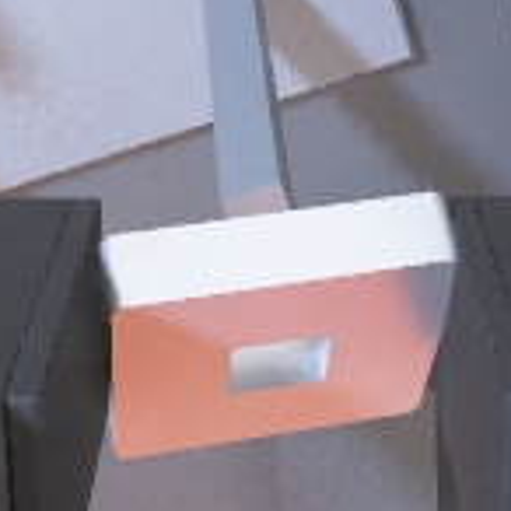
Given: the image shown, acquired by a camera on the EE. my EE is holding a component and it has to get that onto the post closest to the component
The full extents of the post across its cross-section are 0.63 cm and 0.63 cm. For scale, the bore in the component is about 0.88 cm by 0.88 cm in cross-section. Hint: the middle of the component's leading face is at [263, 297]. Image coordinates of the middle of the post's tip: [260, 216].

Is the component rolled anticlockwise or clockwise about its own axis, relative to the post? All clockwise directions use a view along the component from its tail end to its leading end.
Clockwise
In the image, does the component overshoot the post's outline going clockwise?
Yes.
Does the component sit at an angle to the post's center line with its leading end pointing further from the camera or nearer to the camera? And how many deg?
Nearer, 26°
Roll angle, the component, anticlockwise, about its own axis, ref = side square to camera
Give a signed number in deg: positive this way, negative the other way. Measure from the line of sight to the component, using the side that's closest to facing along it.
-10
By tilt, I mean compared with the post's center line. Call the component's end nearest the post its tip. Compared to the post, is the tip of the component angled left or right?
Left.
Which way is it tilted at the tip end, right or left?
left
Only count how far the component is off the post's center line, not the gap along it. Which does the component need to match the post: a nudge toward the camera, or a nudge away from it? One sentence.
It needs a nudge away from the camera.
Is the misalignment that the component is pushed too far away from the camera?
No
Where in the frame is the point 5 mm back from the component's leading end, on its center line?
[274, 346]
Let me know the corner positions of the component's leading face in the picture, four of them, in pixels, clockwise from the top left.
[98, 234], [445, 187], [399, 348], [104, 393]
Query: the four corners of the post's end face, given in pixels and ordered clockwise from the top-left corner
[220, 200], [280, 181], [299, 231], [240, 249]
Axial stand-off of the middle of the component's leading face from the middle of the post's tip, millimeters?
18.3 mm
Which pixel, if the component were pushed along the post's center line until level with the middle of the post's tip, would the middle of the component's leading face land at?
[250, 189]
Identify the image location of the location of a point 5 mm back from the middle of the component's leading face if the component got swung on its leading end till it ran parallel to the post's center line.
[267, 330]
